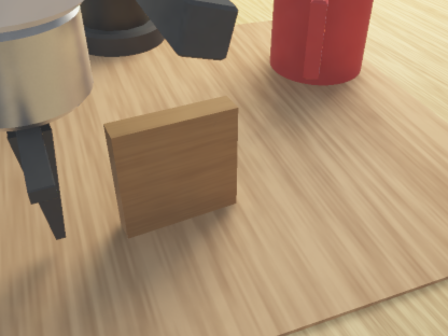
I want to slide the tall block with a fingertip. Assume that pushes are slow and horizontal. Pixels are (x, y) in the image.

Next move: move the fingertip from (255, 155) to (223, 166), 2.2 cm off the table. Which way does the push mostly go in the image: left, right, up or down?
left

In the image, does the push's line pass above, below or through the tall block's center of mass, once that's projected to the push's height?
Through it

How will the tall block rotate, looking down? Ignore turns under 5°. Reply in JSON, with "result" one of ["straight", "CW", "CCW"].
{"result": "straight"}
